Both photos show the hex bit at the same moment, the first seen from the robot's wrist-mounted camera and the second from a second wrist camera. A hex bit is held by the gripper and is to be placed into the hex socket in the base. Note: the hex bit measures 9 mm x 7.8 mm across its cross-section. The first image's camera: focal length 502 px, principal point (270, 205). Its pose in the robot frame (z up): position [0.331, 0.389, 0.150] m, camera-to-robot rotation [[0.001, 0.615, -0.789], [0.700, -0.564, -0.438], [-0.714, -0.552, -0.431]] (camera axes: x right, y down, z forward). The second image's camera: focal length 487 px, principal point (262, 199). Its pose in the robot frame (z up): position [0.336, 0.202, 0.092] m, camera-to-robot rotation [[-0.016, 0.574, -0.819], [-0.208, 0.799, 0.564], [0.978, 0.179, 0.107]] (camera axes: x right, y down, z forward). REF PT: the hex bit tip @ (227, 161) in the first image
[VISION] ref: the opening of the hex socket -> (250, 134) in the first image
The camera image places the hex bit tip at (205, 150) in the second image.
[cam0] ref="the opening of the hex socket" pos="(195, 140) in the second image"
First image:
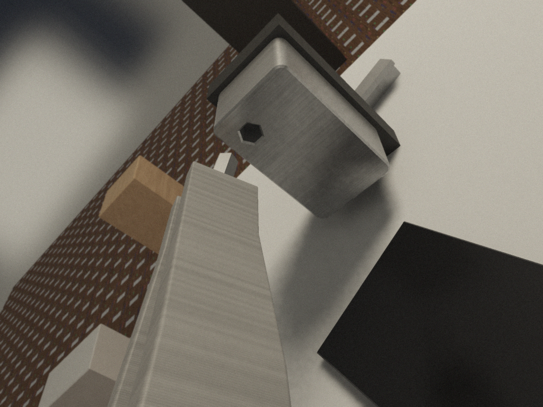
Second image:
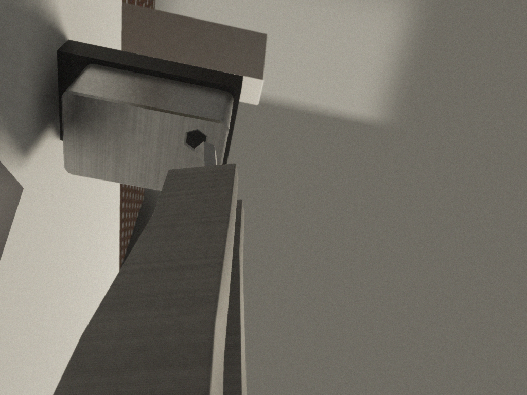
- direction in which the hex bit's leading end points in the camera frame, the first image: [0.09, -0.53, 0.84]
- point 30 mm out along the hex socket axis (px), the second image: (185, 178)
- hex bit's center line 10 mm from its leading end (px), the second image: (206, 164)
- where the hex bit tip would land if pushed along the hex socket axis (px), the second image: (210, 128)
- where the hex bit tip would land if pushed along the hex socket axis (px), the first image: (229, 137)
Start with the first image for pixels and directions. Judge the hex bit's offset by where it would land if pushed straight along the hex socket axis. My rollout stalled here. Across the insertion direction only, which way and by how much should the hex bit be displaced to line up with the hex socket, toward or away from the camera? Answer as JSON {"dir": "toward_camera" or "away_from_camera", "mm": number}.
{"dir": "toward_camera", "mm": 2.4}
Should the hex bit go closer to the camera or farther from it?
Closer
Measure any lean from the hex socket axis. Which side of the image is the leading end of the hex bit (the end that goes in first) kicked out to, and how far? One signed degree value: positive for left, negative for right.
-7°
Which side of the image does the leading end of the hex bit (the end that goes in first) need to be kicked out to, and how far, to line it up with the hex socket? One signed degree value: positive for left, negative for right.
7°
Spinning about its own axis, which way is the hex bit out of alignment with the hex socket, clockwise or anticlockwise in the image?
It's out anticlockwise.
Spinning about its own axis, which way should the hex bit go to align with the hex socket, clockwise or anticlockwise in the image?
It should go clockwise.
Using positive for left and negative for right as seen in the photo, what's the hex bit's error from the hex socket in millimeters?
+8.9 mm
